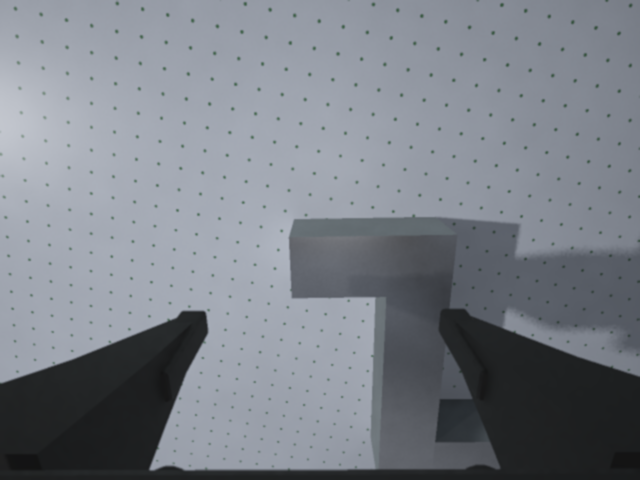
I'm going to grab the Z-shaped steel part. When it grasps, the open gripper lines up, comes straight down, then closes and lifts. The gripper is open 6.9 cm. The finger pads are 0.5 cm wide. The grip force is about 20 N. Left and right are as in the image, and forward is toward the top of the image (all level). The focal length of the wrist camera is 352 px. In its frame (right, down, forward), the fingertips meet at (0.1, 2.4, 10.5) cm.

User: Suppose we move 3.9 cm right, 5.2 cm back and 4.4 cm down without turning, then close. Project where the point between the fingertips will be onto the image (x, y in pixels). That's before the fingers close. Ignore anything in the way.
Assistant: (406, 370)

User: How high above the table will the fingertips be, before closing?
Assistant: 2.3 cm

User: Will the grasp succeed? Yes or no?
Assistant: Yes

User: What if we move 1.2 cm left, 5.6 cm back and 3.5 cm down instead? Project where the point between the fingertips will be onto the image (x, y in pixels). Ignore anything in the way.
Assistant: (296, 389)

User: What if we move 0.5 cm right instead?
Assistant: (340, 321)

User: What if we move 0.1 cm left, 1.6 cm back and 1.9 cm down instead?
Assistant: (321, 332)

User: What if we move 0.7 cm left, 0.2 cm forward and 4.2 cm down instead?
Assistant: (306, 262)
